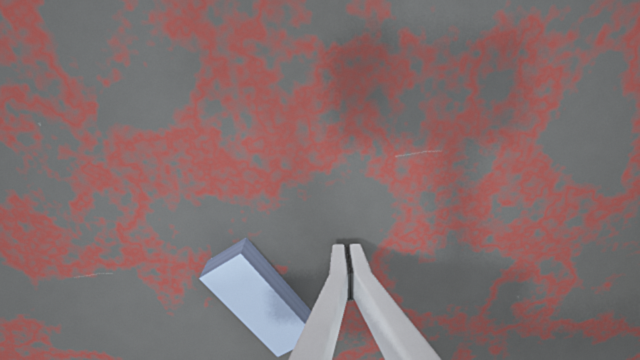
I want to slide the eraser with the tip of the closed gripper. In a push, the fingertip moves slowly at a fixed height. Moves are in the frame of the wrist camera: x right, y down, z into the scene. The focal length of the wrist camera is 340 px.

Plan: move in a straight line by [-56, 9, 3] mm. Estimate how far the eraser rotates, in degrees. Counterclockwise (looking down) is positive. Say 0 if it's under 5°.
40
